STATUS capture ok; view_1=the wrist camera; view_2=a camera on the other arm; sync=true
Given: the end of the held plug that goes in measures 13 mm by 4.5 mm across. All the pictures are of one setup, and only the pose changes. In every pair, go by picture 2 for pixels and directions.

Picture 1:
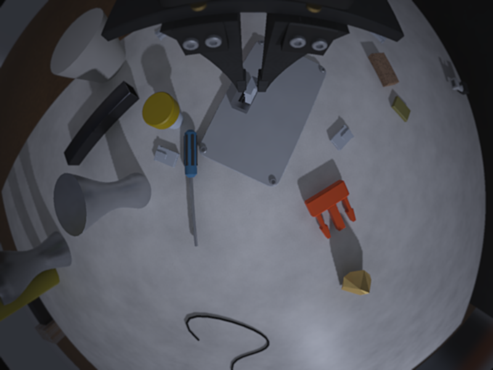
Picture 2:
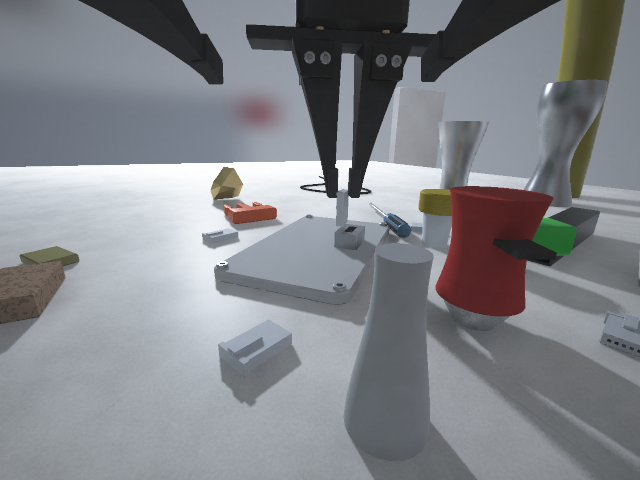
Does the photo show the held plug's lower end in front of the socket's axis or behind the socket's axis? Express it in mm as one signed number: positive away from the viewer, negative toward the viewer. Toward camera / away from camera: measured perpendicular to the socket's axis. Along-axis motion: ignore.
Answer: 1
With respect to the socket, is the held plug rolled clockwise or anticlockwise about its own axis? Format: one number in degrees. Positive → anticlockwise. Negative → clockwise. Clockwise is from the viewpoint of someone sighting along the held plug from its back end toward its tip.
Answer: 2
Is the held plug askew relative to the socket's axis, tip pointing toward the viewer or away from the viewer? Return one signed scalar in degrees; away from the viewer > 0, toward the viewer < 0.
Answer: 0

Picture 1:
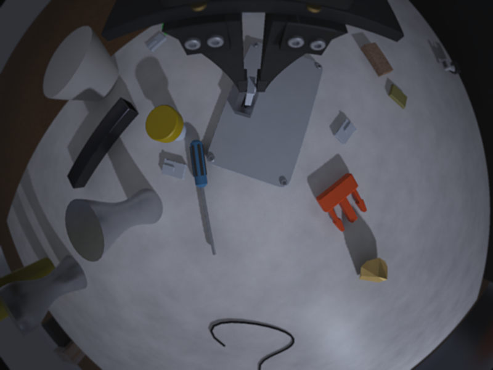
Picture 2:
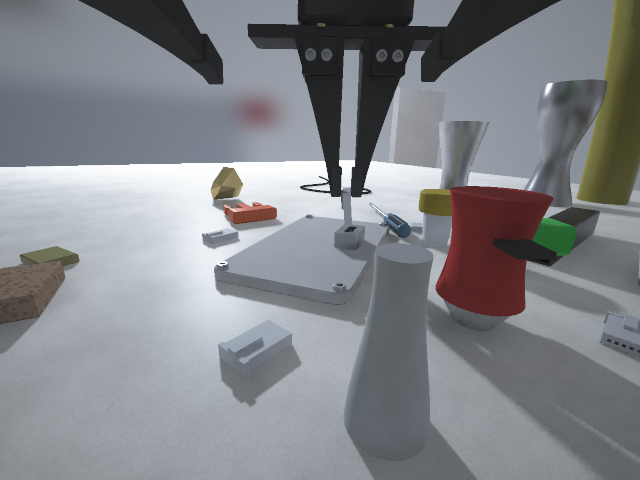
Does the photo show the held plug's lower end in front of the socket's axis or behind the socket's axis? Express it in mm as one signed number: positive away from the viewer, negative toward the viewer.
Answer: 0
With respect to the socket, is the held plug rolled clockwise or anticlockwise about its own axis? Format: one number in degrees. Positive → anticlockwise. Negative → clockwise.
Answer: 15
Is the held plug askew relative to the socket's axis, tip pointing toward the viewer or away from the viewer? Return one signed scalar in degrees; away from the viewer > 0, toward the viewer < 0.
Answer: 5
